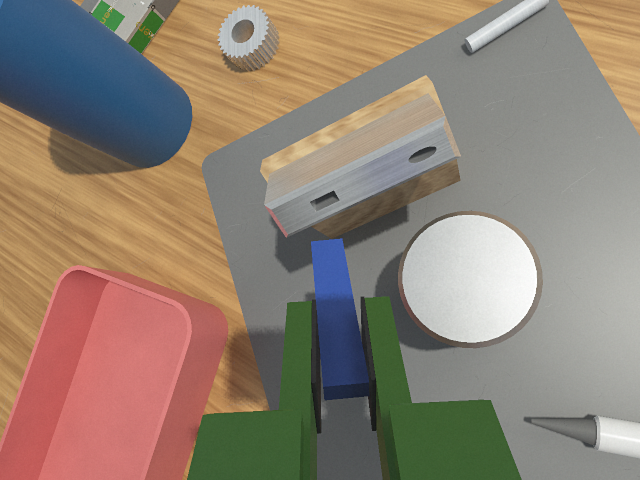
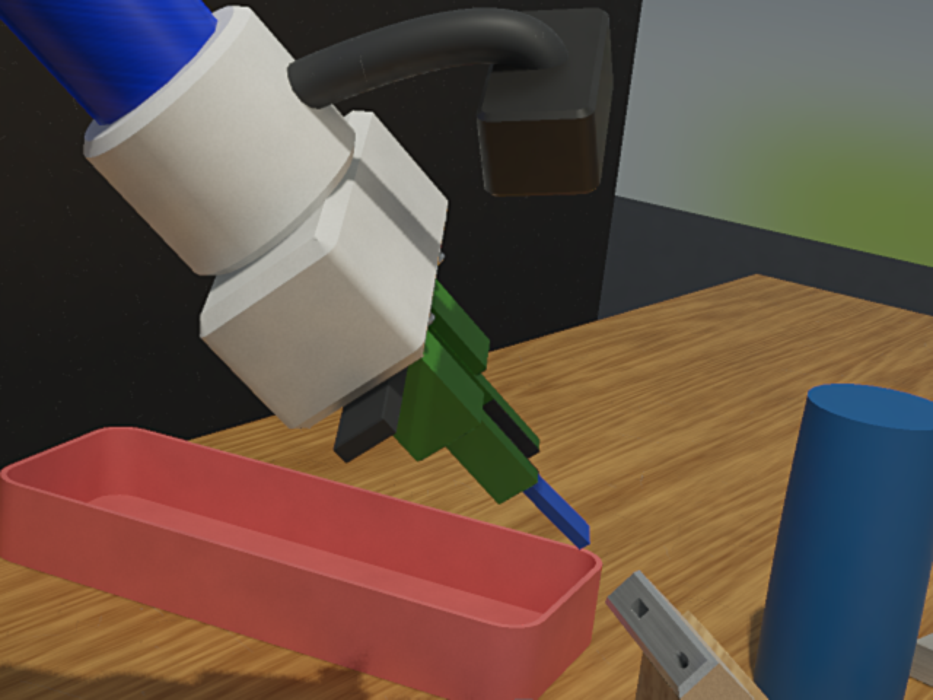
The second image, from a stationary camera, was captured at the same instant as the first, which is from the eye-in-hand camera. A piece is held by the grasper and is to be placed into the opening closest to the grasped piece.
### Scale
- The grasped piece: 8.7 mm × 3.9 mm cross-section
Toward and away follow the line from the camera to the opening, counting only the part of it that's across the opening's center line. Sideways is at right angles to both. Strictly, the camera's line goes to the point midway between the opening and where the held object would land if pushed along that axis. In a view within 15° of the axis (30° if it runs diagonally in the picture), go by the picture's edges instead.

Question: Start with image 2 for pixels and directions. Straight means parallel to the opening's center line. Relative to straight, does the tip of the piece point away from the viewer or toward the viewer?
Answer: away
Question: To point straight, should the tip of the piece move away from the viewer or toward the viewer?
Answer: toward
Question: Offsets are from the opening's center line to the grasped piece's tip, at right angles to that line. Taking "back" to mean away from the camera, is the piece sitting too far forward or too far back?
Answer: too far forward
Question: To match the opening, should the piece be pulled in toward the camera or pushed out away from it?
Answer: Pushed out
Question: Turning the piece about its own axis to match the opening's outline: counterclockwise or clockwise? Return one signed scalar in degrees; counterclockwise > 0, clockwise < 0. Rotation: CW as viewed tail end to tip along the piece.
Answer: 23.7
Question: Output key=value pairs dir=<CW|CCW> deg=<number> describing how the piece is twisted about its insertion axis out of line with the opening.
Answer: dir=CW deg=23.7
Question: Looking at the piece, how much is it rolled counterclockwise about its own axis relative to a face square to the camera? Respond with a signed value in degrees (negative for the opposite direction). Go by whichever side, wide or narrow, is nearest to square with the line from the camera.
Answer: -26.4
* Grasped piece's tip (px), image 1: (327, 245)
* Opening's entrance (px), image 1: (324, 201)
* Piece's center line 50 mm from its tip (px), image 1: (346, 389)
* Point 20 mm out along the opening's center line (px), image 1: (326, 232)
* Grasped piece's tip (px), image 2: (584, 537)
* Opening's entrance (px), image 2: (639, 608)
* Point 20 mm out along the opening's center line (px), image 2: (600, 568)
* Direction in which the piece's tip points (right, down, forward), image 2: [0.63, 0.65, 0.42]
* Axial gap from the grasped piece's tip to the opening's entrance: 32 mm
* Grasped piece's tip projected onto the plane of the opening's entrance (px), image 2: (647, 603)
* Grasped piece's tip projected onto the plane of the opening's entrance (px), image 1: (324, 192)
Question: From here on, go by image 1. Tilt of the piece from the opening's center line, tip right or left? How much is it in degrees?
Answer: Left, 2.4°
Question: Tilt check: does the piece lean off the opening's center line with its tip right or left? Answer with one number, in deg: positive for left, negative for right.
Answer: 2.4
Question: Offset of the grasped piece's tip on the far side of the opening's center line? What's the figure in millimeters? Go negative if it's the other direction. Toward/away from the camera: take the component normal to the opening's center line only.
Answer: -3
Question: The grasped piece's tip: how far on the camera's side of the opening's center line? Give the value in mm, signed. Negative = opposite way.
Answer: 3
